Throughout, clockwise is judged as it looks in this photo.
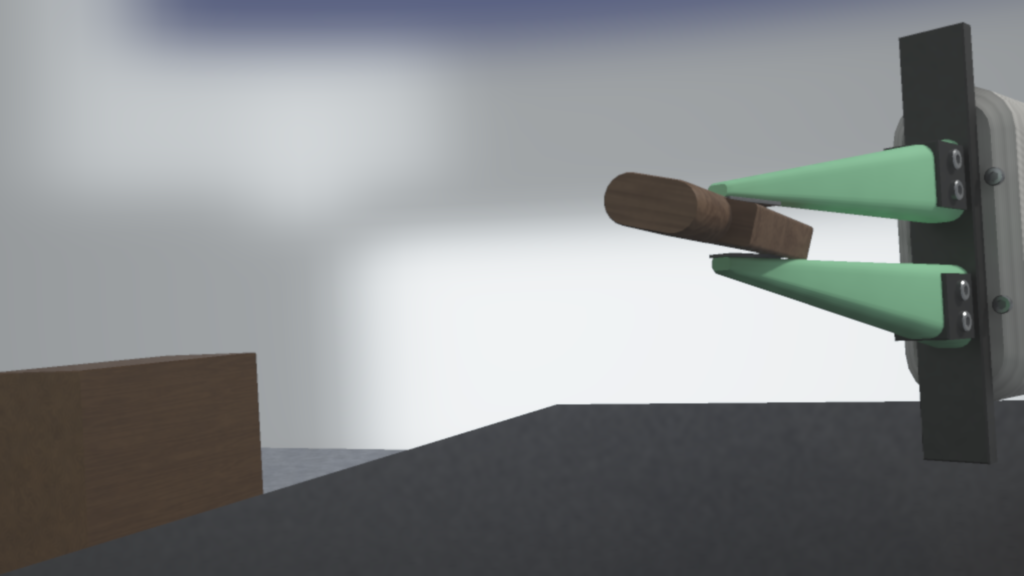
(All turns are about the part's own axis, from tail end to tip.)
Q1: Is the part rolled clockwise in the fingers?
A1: Yes
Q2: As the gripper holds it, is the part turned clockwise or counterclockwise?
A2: Clockwise
